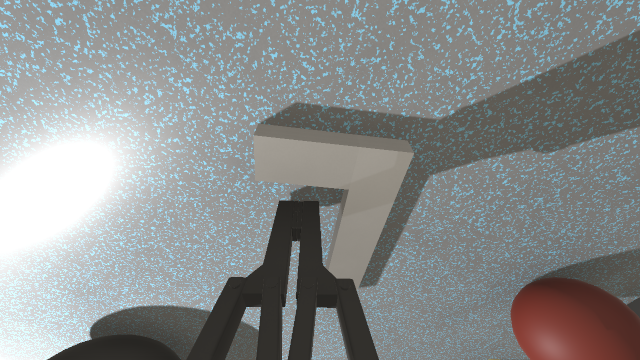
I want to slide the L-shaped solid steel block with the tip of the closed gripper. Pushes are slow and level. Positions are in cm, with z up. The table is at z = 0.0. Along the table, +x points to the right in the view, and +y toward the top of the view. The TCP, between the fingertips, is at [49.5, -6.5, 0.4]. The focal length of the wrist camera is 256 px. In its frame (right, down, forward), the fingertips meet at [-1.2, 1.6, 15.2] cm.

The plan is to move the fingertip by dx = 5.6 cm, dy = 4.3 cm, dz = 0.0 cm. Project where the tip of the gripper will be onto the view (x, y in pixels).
[408, 143]

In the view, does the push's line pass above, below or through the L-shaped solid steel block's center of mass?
Above it

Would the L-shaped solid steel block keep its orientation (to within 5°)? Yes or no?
No

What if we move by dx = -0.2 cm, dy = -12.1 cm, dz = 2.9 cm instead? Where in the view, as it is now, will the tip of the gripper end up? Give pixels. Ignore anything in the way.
[301, 343]
